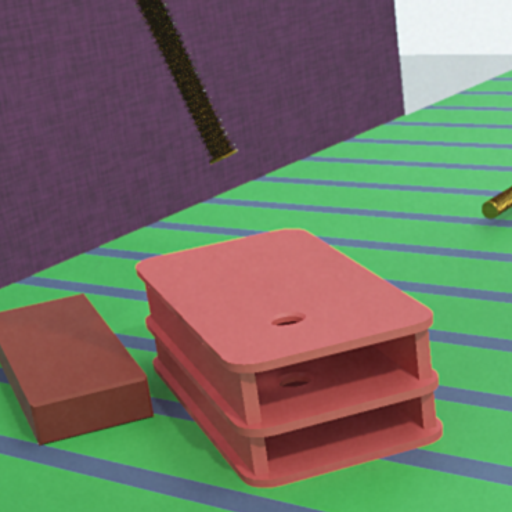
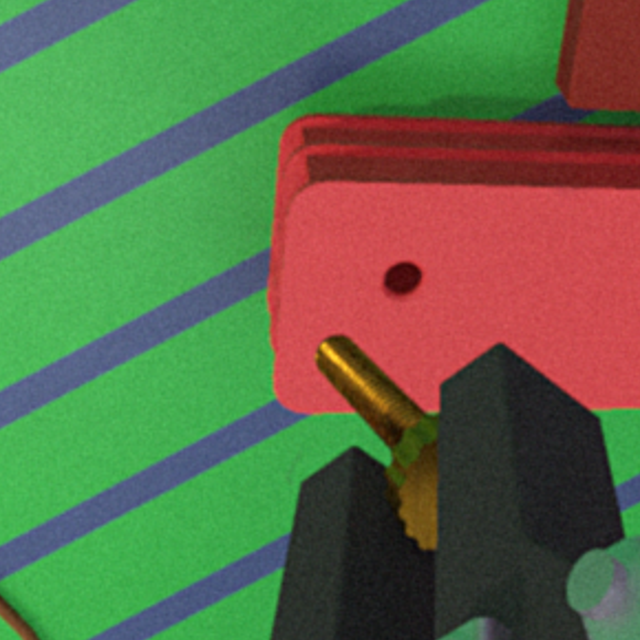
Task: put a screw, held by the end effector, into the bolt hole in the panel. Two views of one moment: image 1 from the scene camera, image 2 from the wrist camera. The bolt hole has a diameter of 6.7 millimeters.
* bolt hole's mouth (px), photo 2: (404, 281)
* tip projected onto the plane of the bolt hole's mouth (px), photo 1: (253, 356)
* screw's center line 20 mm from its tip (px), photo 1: (175, 55)

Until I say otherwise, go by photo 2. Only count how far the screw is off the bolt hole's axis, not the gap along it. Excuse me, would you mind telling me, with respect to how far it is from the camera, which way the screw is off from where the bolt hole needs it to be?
Too near the camera

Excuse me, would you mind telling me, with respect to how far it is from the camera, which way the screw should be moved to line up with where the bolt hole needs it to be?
Farther from the camera
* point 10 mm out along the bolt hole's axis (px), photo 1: (280, 273)
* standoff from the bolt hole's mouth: 39.5 mm
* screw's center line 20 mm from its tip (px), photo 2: (390, 412)
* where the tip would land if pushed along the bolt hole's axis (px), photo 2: (313, 211)
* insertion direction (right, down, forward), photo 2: [-0.19, -0.36, 0.92]
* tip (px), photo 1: (223, 158)

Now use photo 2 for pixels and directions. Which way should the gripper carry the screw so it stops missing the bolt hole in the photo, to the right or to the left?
It should carry it to the right.
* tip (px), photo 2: (334, 354)

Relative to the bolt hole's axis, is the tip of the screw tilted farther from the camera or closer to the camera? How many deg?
10° farther

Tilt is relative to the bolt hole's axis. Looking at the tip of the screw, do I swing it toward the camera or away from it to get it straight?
Toward
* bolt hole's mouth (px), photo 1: (286, 318)

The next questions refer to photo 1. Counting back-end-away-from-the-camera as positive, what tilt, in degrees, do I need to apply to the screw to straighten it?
-9 degrees
